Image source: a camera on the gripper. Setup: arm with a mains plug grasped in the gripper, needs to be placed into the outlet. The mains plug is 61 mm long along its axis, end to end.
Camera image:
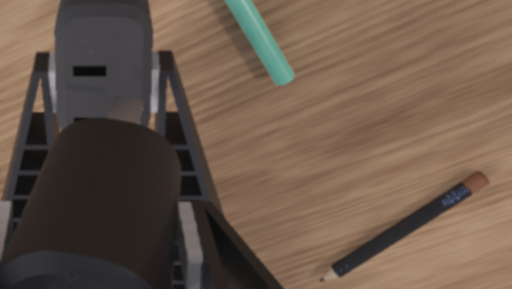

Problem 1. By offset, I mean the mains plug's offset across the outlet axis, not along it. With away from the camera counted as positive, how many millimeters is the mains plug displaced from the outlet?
4.6 mm

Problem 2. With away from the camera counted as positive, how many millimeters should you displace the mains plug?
-4.6 mm

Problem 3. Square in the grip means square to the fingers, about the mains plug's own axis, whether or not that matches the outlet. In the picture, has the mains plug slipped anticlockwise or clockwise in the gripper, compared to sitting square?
clockwise

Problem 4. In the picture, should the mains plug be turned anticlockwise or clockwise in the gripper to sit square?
anticlockwise

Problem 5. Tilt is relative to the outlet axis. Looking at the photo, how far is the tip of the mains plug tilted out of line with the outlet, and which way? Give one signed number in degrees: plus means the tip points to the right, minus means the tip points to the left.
7.9°

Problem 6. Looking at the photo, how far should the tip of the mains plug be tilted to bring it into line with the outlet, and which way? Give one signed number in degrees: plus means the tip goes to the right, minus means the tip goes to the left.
-7.9°

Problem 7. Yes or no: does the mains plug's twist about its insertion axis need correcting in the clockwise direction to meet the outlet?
No

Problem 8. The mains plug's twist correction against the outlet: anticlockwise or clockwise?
The twist correction is anticlockwise.

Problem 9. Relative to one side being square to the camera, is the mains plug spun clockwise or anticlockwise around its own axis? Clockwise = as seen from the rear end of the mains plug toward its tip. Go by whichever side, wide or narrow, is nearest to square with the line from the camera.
anticlockwise

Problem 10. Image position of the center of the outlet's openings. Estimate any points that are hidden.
[89, 97]

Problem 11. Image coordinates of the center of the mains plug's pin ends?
[125, 126]

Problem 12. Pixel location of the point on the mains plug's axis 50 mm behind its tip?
[86, 282]

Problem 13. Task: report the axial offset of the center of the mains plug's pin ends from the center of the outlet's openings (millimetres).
4.4 mm

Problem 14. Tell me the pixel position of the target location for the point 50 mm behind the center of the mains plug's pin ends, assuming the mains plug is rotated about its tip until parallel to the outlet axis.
[131, 285]

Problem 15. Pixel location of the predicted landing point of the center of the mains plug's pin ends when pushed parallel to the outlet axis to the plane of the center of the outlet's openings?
[124, 116]

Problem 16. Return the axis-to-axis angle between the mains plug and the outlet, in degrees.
7.9 degrees
